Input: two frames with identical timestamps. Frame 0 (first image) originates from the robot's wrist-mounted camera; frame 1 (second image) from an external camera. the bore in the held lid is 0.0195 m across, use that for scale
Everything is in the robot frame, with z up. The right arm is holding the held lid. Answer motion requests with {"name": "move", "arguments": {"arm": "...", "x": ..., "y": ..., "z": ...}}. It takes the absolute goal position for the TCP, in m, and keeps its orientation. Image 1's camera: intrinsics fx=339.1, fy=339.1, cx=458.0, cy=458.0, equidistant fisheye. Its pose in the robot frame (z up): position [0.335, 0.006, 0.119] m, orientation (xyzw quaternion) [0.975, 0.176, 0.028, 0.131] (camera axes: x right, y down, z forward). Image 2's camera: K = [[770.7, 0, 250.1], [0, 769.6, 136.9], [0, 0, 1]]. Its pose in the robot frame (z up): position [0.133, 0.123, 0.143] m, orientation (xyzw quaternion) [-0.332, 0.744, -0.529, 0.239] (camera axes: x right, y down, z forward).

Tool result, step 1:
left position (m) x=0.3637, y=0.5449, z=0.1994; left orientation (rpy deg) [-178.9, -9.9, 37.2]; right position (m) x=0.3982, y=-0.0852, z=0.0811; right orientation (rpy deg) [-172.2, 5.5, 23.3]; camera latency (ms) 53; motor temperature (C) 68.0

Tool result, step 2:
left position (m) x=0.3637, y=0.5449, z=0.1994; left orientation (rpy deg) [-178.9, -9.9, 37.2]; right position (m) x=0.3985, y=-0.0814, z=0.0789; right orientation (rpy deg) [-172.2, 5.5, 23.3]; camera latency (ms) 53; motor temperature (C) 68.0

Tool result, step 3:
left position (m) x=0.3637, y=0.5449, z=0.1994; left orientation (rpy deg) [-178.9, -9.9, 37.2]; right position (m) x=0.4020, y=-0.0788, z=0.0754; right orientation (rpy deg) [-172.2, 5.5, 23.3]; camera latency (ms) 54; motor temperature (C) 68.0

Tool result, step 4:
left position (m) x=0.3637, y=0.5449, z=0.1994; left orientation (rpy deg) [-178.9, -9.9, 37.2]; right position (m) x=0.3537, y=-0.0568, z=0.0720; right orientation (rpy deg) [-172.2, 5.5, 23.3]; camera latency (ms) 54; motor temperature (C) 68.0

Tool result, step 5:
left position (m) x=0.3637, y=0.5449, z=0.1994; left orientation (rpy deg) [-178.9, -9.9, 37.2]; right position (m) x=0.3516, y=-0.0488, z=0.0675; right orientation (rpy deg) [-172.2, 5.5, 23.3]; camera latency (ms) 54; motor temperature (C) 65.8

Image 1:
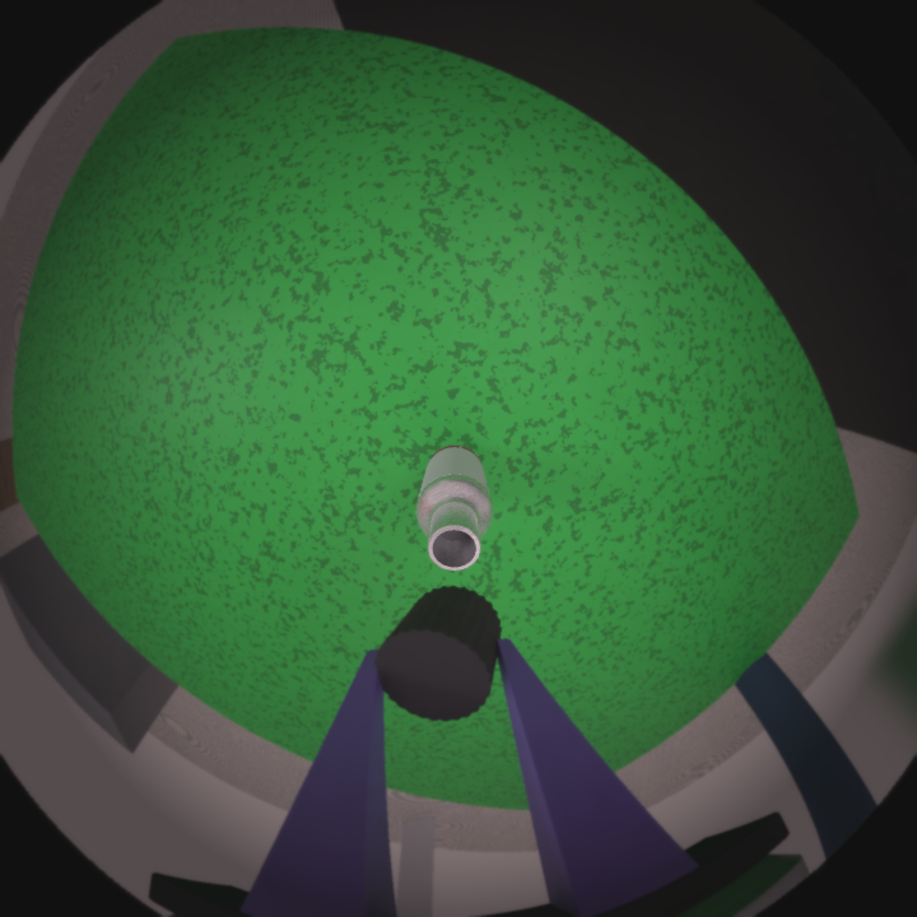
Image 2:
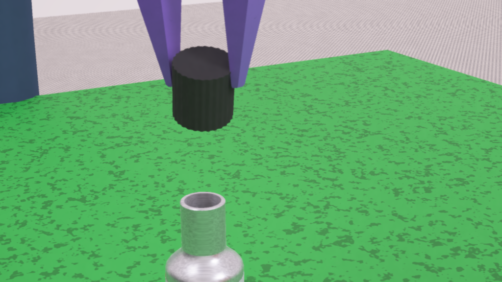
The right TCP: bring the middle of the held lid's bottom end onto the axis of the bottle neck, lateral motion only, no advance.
{"name": "move", "arguments": {"arm": "right", "x": 0.3505, "y": -0.0467, "z": 0.0675}}
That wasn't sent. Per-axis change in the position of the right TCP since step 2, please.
x=-0.0469, y=0.0326, z=-0.0114
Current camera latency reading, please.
54 ms
